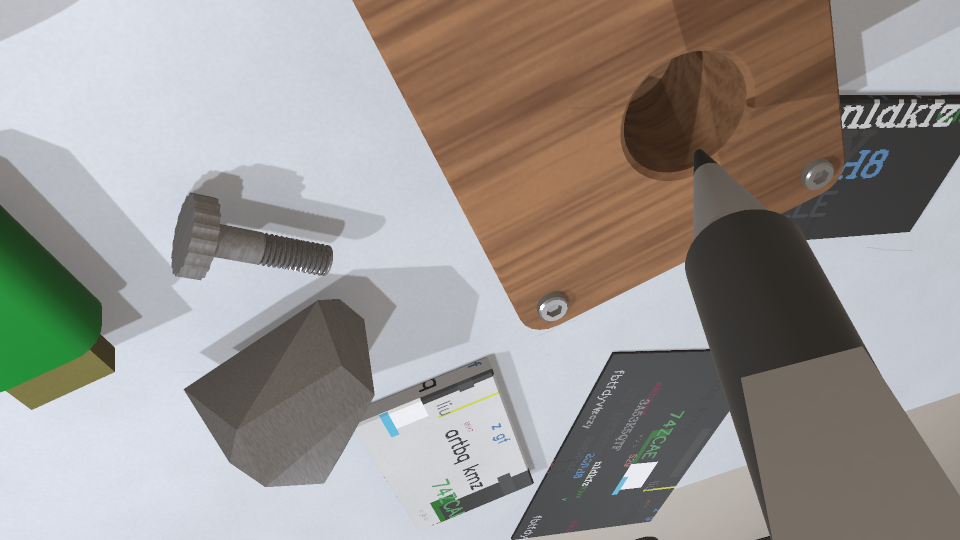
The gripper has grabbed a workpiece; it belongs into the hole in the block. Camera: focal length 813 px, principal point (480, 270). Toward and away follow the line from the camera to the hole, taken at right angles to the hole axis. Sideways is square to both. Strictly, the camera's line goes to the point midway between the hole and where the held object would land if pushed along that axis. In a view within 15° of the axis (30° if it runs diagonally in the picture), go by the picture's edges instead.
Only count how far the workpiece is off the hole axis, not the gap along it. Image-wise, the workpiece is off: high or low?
Low
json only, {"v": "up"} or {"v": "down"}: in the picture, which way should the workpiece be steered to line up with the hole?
{"v": "up"}
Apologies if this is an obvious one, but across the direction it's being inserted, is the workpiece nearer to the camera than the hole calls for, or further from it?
nearer
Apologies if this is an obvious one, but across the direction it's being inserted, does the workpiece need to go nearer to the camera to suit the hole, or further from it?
further
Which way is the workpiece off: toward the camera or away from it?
Toward the camera, 0.7 mm.
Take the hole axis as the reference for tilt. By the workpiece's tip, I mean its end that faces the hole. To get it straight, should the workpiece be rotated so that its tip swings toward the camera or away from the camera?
Toward the camera
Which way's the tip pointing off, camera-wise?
Away from the camera.
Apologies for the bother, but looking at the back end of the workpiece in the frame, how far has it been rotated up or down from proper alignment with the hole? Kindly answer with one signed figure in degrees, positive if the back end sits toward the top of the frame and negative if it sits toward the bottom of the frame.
-10°
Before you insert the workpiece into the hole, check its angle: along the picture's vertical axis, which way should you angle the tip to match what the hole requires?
Down
